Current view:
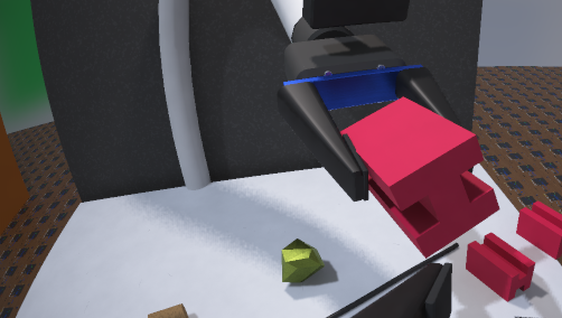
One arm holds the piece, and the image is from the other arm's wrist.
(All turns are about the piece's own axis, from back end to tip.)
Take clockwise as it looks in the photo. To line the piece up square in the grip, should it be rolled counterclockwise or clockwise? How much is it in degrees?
20.5° clockwise
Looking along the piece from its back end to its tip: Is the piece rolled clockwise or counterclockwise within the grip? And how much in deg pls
20.5° clockwise
